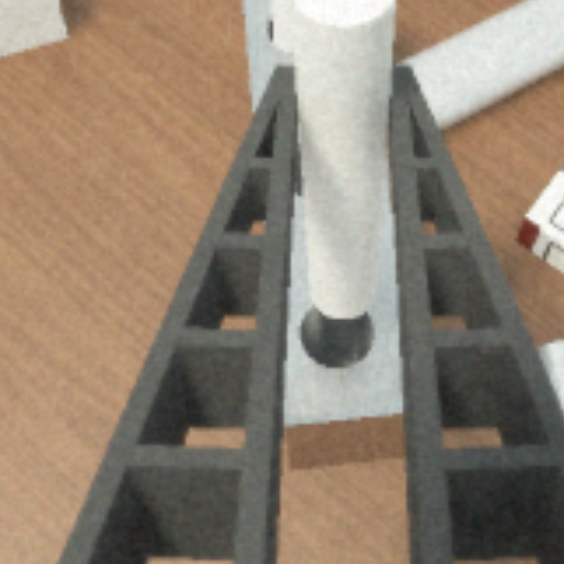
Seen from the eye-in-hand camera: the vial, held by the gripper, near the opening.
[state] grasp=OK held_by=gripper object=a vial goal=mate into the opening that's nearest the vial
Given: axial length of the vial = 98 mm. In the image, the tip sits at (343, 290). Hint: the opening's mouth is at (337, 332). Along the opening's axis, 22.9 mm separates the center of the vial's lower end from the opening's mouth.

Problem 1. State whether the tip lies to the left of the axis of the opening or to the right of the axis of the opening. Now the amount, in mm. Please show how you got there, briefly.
Tip at (343, 290), opening at (337, 332)
Gap along the axis ≈ 22.9 mm
Pushed straight in, it lands at (341, 327)
Its miss has a component of 3.9 px to the right
Scale that way ≈ 4.48 px/mm
Offset = 3.9 / 4.48 = 0.9 mm
Answer: right, 0.9 mm
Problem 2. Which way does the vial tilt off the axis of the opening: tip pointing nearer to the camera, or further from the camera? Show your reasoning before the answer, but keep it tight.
Tip at (343, 290)
50 mm back along its center line: (343, 168)
If it were straight, that would be at (349, 180)
The difference has a component of 11.4 px further from the camera
At about 5.41 px/mm, that's 11.4 / 5.41 = 2.1 mm
Its top leans asin(2.1 / 50) = 2° that way, so its tip points nearer to the camera
Answer: nearer
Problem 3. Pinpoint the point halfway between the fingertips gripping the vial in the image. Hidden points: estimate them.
(343, 81)
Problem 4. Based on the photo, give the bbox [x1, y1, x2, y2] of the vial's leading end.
[313, 263, 373, 318]
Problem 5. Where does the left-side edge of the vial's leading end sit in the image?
(313, 289)
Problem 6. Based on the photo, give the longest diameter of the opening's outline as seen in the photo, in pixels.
75 px
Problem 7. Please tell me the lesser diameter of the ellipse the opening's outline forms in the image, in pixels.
70 px
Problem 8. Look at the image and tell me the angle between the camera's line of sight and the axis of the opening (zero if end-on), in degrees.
19 degrees
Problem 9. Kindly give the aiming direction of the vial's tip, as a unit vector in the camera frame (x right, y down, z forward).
[0.00, 0.56, 0.83]
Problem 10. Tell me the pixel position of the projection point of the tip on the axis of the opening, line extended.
(338, 296)
